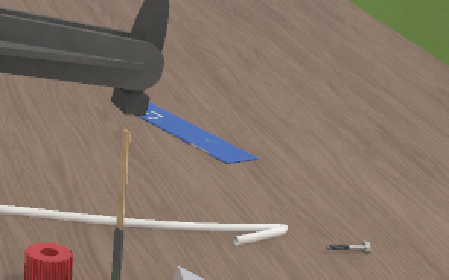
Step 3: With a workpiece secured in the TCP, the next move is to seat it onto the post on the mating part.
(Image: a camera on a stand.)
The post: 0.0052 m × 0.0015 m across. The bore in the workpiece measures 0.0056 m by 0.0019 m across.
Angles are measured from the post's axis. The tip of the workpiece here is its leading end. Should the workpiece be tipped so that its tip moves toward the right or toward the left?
Its tip should move toward the right.
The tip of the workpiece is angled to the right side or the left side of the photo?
It is angled to the left side.
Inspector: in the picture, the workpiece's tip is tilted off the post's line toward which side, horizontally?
Left
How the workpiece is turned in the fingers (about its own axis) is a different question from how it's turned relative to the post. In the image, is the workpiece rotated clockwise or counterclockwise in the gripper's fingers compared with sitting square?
counterclockwise
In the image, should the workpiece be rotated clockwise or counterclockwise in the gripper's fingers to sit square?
clockwise
